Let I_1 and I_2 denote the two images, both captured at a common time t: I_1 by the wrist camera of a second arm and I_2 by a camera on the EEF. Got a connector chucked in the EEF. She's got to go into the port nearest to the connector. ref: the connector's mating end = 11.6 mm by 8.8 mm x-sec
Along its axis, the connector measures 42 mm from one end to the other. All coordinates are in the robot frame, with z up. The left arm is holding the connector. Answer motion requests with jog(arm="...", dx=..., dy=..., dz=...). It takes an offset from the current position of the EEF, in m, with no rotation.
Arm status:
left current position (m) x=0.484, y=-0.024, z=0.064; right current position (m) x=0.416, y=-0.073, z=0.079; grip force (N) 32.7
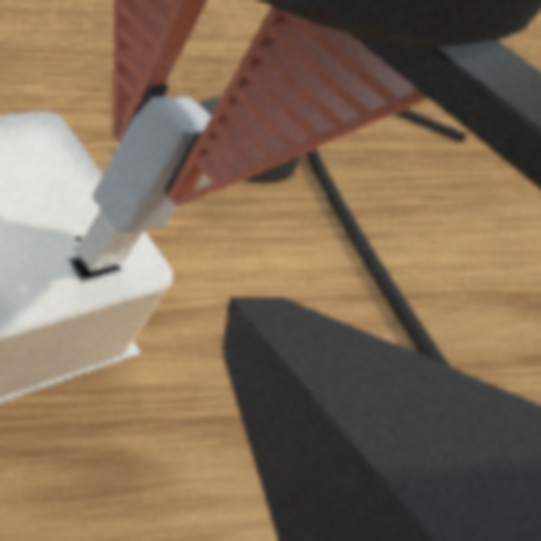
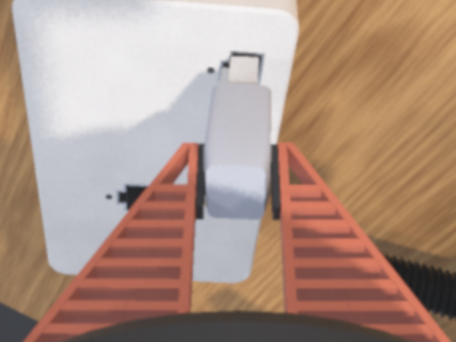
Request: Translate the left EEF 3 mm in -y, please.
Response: jog(arm="left", dx=0.000, dy=-0.003, dz=0.000)
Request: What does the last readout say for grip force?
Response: 32.7 N
